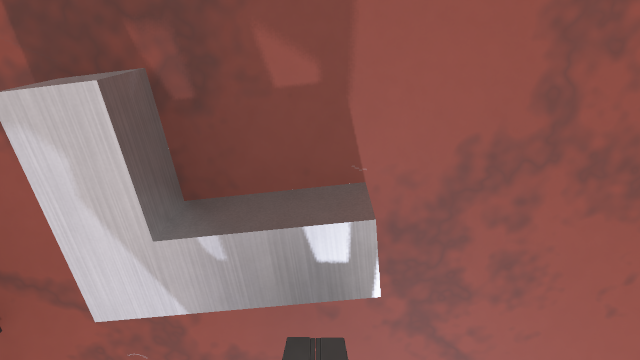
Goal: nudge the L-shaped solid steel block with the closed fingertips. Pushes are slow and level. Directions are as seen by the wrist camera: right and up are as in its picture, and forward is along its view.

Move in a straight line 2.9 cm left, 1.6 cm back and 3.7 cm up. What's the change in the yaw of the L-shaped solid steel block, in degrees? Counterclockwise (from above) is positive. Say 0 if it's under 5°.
0

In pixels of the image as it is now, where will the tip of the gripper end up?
(226, 271)

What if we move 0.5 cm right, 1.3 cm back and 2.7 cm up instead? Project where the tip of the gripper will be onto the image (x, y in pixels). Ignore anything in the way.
(330, 298)
